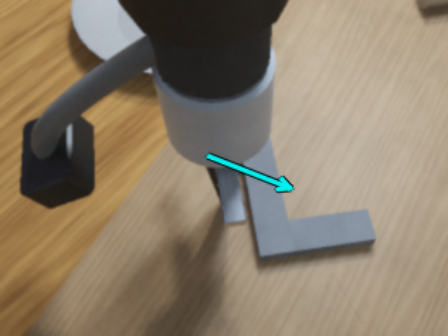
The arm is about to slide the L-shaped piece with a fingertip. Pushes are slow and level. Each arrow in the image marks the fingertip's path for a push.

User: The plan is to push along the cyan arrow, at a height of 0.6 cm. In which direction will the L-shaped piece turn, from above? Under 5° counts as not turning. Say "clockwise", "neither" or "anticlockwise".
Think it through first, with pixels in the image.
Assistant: The push goes from (208, 156) to (290, 188).
In the image, it goes mostly right.
The center of mass is at (289, 209).
The push's line passes above the center of mass.
Pushing right, above the center of mass, turns it clockwise.
Answer: clockwise
